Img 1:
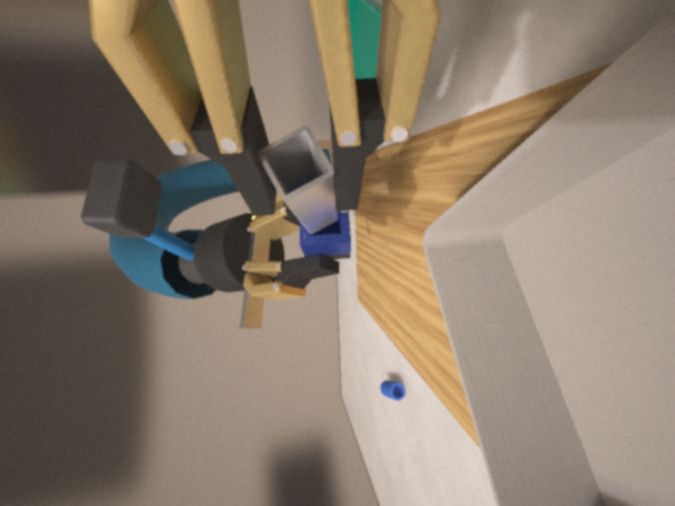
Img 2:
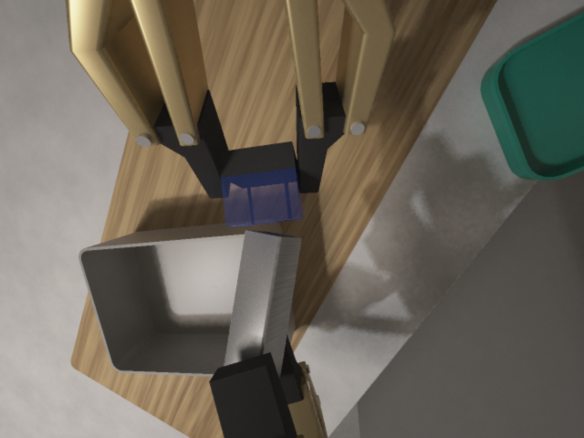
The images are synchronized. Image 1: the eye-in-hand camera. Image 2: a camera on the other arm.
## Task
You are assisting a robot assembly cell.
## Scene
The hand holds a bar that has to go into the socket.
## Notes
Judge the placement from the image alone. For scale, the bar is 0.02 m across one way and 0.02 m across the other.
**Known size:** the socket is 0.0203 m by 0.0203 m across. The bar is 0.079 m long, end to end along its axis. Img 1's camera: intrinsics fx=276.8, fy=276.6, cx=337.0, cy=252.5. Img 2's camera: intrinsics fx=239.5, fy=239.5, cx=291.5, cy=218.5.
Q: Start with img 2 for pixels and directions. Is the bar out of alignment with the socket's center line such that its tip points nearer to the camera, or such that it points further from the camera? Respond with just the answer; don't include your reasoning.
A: Nearer
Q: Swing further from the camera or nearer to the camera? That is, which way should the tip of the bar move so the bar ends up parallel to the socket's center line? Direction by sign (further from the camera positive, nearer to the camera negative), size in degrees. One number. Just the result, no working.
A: 2
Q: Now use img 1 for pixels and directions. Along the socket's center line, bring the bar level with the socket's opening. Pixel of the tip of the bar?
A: (317,217)
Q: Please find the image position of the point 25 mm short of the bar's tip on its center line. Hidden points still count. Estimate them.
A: (312,202)
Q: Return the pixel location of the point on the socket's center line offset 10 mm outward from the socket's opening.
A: (323,212)
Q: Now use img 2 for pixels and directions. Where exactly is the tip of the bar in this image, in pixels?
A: (274,234)
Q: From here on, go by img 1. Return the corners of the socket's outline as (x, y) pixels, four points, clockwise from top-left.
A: (308,207), (339,205), (341,233), (308,235)
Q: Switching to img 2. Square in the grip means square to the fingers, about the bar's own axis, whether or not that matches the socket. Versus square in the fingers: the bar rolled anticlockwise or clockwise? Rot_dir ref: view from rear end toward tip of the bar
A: Anticlockwise
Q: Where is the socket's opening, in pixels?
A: (269,222)
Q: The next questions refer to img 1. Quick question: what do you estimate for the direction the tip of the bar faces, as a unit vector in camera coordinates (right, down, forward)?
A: [0.02, 0.07, 1.00]
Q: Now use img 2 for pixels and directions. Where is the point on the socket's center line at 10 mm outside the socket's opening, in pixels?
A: (272,242)
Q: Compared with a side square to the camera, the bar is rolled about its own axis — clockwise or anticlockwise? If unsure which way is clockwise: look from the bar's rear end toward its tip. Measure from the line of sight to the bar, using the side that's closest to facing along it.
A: Anticlockwise
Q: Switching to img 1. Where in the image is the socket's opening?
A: (324,220)
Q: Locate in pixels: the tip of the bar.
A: (316,213)
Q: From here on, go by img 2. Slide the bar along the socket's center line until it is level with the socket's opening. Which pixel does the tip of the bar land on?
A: (273,221)
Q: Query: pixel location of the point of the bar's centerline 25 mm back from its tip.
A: (266,286)
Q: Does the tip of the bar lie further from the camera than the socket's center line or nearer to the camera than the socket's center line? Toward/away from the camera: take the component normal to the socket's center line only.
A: Nearer
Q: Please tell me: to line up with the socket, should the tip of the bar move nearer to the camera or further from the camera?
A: Further
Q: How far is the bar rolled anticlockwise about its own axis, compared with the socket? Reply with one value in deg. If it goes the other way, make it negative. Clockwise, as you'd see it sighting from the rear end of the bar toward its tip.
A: 26
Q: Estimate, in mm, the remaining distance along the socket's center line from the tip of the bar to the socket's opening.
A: 5.8 mm
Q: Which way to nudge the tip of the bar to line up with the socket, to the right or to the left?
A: Left
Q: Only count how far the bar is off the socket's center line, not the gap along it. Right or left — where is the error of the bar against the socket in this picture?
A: Right
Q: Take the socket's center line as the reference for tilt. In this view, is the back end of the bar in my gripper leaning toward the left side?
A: Yes
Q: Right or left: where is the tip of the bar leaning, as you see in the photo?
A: right
